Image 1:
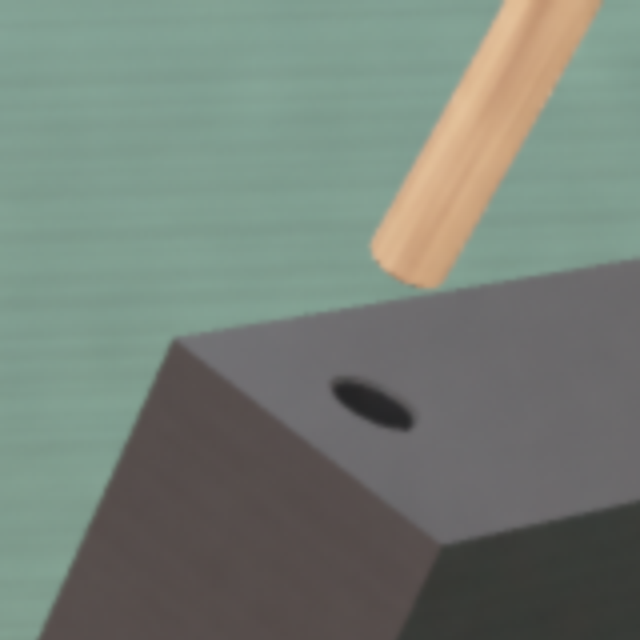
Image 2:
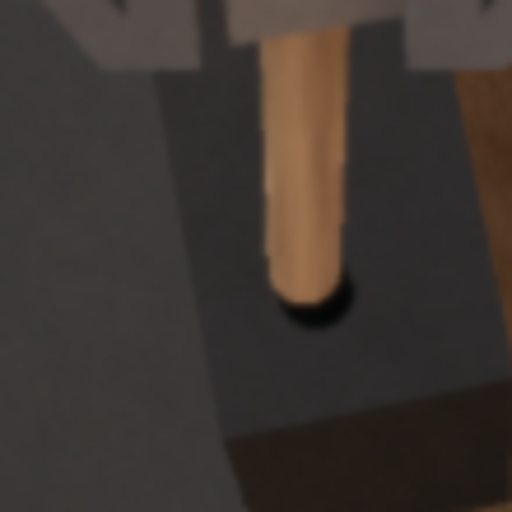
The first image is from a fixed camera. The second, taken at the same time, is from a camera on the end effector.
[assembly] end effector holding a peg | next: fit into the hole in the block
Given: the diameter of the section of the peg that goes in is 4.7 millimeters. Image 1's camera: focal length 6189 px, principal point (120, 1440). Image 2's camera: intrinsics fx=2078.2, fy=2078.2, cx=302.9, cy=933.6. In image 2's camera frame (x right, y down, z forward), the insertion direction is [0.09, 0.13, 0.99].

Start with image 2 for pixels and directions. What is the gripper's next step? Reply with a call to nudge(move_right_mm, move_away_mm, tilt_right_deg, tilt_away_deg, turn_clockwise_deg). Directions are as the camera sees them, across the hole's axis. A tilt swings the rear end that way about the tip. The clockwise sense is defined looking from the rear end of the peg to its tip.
nudge(0.6, 2.7, -5, 1, 0)
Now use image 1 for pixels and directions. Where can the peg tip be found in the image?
(405, 266)
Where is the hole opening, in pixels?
(375, 403)
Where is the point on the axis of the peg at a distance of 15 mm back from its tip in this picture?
(525, 51)
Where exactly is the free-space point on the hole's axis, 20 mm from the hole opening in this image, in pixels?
(515, 106)
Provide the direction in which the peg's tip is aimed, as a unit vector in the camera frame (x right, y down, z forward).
[-0.43, 0.69, 0.58]
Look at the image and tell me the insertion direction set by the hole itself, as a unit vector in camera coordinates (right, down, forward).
[-0.38, 0.76, 0.53]
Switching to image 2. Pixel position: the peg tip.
(304, 271)
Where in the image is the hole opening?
(317, 292)
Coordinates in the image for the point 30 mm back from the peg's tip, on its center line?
(304, 25)
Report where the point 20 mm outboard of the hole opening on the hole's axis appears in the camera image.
(290, 154)
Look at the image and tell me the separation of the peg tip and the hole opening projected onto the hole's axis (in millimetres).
9.3 mm
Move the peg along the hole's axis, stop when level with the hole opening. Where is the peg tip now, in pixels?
(316, 328)
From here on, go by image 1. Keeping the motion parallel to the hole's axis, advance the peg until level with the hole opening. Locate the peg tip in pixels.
(341, 402)
